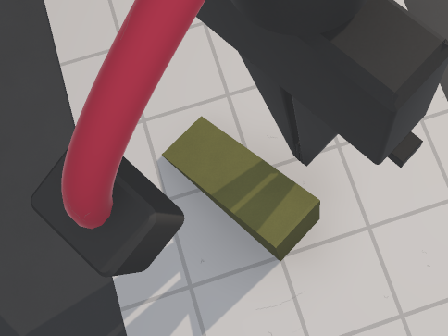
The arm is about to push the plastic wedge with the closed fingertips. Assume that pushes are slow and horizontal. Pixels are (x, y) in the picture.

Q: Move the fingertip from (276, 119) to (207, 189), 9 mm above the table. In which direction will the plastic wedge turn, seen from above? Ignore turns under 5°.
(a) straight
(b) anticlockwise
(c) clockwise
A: b
